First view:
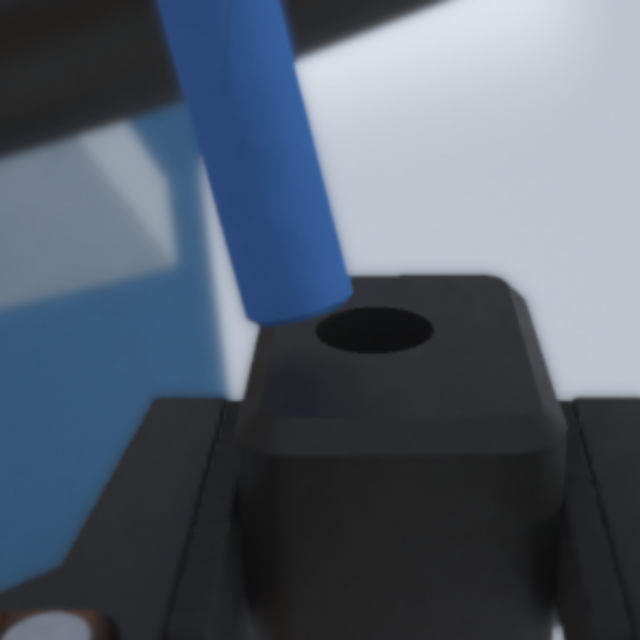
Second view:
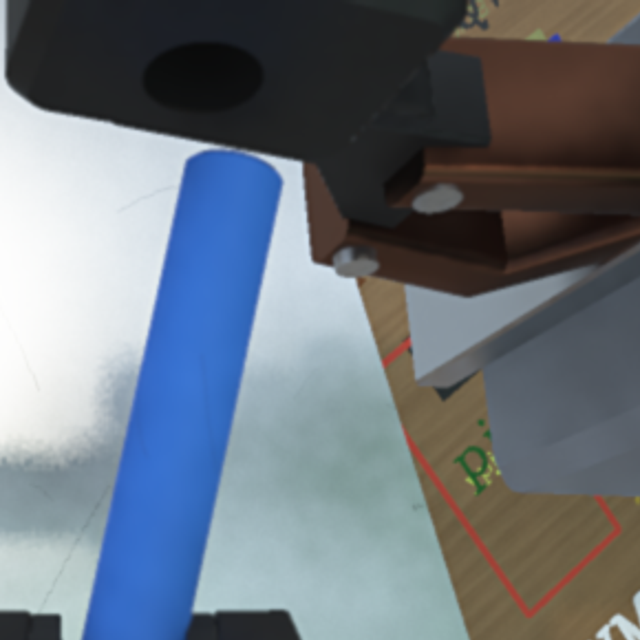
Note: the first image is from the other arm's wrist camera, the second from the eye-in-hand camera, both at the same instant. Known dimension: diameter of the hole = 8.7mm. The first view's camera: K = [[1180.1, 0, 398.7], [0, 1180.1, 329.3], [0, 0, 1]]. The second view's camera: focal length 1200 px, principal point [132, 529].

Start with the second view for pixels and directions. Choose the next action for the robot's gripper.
Swing the held object's rear end 13 degrees right and 9 degrees towards the camera, pivoting on its tip. Shift the held object 2.2 mm left and 6.4 mm towards the camera. Then push it straight in.
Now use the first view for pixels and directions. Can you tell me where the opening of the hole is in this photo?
[374, 329]
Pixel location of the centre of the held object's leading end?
[300, 310]
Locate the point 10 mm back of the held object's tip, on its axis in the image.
[263, 168]
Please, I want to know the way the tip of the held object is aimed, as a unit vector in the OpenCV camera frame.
[0.23, 0.94, 0.24]
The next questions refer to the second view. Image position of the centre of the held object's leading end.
[235, 167]
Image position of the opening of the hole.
[202, 79]
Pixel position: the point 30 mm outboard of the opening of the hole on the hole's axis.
[211, 483]
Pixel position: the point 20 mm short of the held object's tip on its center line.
[180, 423]
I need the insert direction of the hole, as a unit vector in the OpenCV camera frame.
[0.00, -0.97, 0.23]
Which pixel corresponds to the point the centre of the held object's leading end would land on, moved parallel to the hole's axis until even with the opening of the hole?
[234, 127]
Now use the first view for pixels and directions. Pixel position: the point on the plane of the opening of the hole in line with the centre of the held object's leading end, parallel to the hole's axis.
[302, 355]
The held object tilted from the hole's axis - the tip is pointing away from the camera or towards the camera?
Towards
